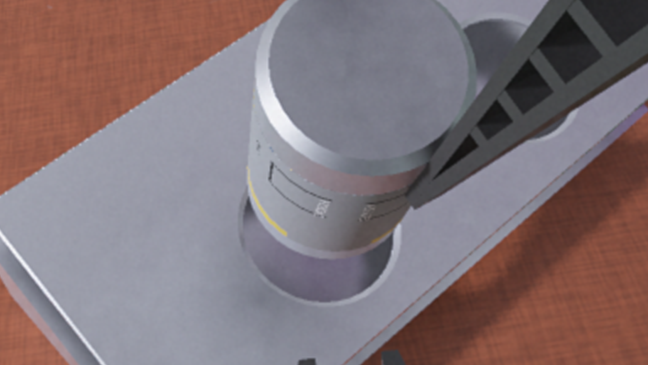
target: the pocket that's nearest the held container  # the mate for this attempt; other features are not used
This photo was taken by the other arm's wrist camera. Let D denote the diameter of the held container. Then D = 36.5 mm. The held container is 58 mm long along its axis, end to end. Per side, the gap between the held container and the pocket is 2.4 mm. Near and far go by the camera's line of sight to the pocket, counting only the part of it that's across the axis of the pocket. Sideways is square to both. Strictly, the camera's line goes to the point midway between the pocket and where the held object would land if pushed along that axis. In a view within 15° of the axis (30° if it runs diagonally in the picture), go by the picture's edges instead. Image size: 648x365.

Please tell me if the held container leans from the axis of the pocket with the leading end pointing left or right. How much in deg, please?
3 deg right
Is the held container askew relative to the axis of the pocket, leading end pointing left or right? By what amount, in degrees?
3 deg right
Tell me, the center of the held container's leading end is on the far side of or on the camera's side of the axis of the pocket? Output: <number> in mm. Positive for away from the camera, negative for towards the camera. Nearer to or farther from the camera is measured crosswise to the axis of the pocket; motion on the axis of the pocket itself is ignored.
-6.4
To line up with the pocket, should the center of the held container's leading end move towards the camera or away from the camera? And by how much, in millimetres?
6.4 mm away
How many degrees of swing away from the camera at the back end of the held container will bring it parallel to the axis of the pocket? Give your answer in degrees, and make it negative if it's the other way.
7
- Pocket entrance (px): (320, 225)
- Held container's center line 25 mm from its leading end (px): (342, 140)
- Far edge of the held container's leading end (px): (361, 124)
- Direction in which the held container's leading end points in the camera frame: [-0.04, 0.30, 0.95]
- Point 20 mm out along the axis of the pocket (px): (337, 197)
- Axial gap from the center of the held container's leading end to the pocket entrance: 37.2 mm
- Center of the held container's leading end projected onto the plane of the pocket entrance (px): (297, 238)
